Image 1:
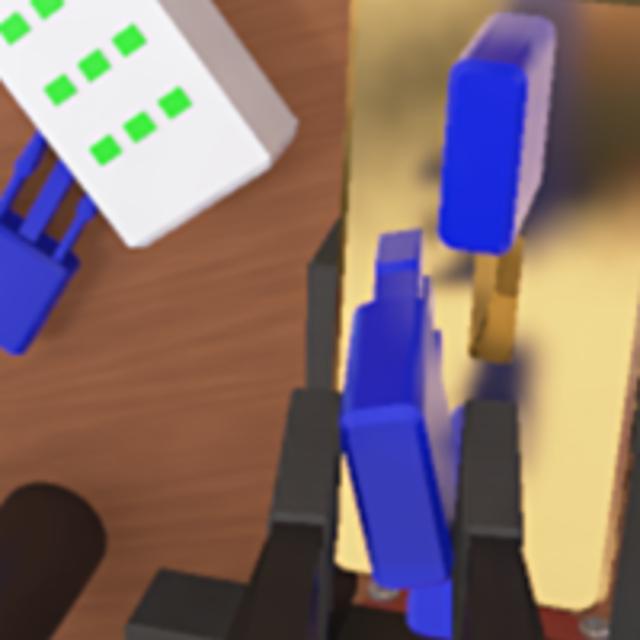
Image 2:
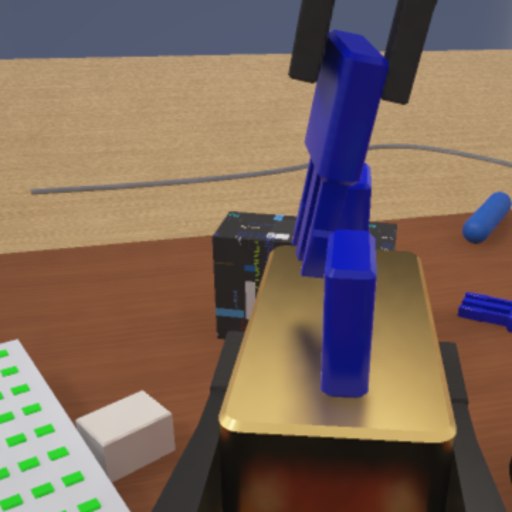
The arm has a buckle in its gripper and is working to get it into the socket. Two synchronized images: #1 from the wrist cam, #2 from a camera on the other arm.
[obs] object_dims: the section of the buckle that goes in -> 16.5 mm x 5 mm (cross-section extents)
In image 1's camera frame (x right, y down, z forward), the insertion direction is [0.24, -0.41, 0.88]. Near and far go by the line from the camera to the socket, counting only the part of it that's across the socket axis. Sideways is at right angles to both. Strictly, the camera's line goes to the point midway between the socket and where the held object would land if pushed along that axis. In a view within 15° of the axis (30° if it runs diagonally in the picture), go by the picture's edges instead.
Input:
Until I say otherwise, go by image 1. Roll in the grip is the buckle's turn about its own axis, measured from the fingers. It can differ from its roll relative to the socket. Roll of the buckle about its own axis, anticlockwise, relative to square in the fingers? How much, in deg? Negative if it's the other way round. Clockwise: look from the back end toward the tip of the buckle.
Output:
13
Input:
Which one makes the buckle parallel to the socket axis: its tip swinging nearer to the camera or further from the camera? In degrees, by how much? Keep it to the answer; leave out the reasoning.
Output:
further, 1°
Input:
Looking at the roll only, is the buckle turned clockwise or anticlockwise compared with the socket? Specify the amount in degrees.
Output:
anticlockwise, 13°
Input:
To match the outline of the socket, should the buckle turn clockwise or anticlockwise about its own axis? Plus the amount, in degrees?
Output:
clockwise, 13°
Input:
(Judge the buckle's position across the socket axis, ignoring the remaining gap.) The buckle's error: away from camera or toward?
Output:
Toward the camera.
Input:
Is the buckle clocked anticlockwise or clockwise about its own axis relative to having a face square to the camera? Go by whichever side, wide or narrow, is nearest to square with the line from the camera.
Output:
anticlockwise
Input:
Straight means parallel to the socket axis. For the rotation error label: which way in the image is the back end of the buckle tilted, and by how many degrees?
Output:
Right, 11°
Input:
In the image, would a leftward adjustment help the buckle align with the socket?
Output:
No
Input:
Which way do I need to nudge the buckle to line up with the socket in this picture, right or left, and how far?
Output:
Right, 9.4 mm
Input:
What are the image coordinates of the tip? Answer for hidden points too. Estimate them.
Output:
(411, 288)
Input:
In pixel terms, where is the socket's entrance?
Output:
(495, 298)
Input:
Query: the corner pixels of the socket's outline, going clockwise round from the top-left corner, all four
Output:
(478, 229), (525, 235), (511, 365), (466, 358)
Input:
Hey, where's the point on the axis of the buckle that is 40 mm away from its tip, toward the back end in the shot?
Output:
(398, 485)
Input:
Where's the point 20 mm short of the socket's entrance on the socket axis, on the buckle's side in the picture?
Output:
(465, 367)
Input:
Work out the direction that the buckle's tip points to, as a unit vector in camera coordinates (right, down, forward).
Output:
[0.06, -0.50, 0.87]
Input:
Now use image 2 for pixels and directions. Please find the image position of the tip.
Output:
(308, 259)
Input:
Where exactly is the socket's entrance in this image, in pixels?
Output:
(347, 310)
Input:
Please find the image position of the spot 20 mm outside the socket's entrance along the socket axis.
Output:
(352, 218)
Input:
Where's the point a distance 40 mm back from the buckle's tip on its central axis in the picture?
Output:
(353, 63)
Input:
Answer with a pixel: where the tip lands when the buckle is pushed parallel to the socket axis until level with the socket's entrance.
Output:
(307, 300)
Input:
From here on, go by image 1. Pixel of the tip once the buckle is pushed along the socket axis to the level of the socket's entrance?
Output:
(427, 259)
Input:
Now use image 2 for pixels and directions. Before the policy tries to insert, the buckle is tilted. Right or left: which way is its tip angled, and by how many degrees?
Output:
Left, 10 degrees
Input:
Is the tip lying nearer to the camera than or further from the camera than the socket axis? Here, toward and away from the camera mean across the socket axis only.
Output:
further
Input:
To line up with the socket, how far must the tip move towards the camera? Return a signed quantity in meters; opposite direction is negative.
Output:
0.0040
